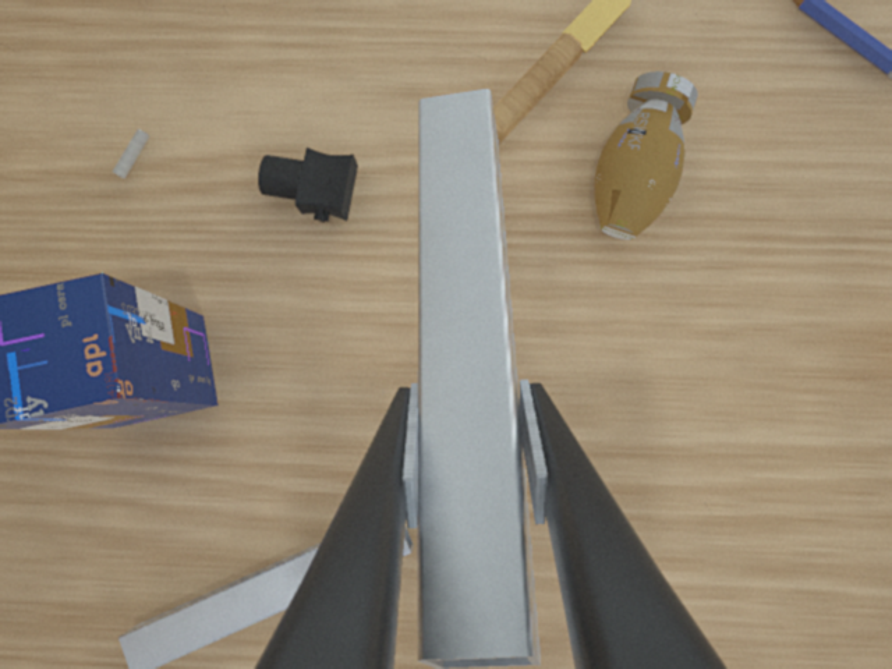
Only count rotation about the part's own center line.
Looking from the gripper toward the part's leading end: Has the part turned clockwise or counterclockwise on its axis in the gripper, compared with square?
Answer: counterclockwise
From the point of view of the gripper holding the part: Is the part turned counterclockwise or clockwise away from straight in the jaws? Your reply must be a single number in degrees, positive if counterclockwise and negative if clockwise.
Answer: 8
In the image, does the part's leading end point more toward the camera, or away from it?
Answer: away
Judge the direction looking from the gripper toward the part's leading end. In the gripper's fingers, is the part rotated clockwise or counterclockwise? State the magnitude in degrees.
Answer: counterclockwise, 8°
